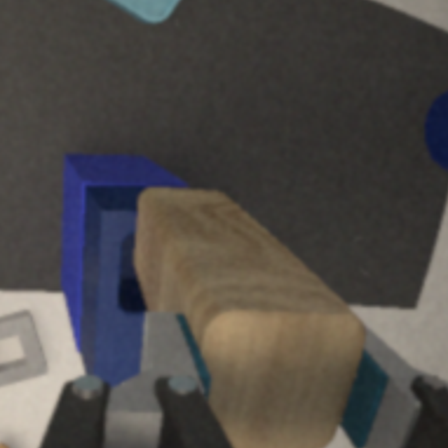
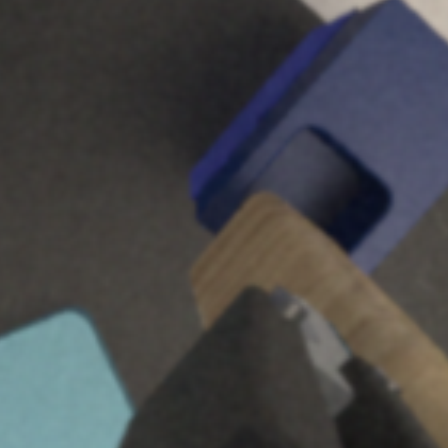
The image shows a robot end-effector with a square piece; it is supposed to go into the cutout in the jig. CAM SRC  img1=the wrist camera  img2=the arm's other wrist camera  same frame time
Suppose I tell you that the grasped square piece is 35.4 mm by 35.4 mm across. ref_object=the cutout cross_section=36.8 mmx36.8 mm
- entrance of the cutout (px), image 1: x=162, y=274
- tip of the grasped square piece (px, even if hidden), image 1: x=181, y=232
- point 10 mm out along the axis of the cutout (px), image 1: x=168, y=283
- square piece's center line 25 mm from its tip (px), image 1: x=194, y=253
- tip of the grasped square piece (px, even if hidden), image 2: x=268, y=267
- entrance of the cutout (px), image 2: x=316, y=203
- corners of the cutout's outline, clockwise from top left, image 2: x=310, y=119, x=399, y=198, x=321, y=284, x=231, y=210
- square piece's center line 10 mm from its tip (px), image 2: x=275, y=278
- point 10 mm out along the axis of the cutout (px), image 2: x=322, y=208
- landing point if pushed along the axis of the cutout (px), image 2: x=263, y=256
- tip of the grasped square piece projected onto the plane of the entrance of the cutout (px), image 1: x=170, y=222
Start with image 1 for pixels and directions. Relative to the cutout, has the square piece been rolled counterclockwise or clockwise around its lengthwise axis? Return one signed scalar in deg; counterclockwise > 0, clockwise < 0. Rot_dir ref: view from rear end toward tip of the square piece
0
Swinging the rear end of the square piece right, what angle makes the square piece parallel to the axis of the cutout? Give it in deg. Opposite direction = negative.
+6
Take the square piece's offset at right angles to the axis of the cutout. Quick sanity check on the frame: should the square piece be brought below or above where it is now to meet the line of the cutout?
Below
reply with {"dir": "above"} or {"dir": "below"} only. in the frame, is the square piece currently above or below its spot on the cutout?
{"dir": "above"}
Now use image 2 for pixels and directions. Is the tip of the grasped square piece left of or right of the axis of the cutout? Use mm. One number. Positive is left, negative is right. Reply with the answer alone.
+15.6
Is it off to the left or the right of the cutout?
left
